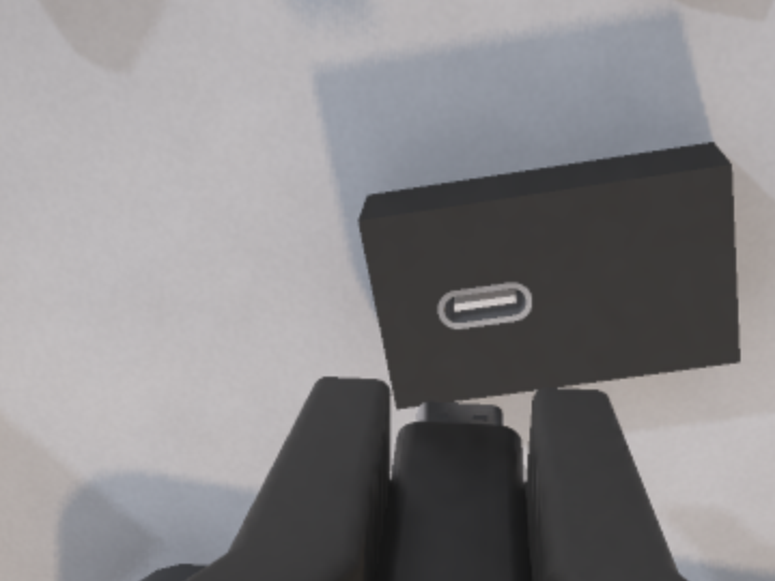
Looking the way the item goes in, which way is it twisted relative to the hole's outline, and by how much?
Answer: Clockwise, 12°
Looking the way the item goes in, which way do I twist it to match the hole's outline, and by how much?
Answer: Counterclockwise, 12°
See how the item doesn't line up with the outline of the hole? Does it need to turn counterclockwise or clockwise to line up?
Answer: counterclockwise
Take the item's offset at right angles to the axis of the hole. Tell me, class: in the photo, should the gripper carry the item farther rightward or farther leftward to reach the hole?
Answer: It should carry it farther rightward.
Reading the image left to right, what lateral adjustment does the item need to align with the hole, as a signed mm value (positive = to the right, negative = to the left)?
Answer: +2 mm
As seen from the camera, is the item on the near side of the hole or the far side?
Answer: far
